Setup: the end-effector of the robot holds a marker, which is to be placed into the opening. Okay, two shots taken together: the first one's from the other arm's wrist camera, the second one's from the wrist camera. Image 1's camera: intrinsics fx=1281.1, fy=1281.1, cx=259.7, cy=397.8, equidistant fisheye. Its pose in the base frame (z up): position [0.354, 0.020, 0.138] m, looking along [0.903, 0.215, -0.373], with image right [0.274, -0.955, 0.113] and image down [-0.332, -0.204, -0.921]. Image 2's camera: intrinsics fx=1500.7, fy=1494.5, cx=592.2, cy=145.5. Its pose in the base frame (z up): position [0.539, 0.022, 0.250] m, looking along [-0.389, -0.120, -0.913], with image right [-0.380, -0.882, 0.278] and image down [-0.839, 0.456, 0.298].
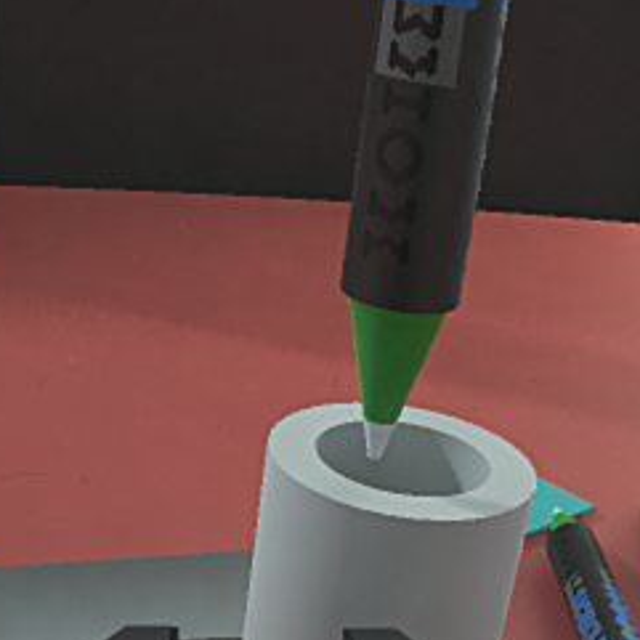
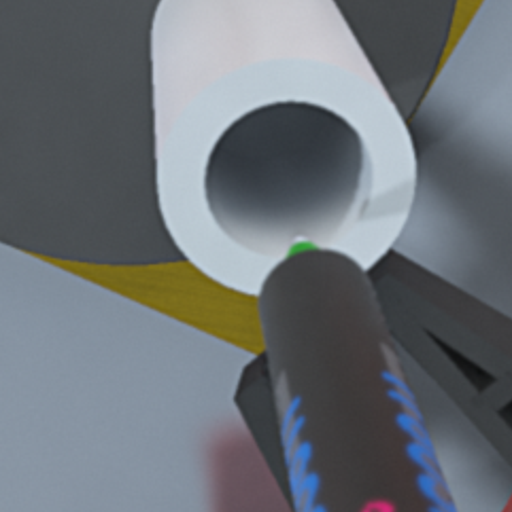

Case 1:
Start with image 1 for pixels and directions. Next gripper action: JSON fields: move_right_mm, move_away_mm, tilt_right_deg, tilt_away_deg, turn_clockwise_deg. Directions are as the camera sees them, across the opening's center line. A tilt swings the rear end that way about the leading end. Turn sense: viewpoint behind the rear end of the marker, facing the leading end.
{"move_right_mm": 3.1, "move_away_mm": 6.2, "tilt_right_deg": 0, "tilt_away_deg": 0, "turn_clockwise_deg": 0}
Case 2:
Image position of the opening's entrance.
(403, 456)
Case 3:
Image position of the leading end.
(374, 456)
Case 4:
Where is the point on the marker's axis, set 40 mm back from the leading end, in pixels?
(433, 70)
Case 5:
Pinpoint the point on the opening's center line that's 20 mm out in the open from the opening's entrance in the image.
(432, 280)
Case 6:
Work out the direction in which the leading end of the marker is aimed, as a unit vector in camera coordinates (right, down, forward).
[-0.11, 0.92, 0.37]
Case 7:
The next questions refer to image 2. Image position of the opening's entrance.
(289, 180)
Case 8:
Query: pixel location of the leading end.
(299, 241)
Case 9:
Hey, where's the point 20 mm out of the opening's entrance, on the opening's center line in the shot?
(308, 241)
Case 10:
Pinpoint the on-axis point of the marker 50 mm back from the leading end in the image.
(357, 447)
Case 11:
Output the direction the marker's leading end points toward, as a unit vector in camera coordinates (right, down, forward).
[-0.28, -0.30, 0.91]
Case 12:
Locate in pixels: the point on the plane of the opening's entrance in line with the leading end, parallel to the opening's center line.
(297, 235)
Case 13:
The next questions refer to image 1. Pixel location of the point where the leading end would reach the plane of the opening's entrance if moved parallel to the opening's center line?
(371, 475)
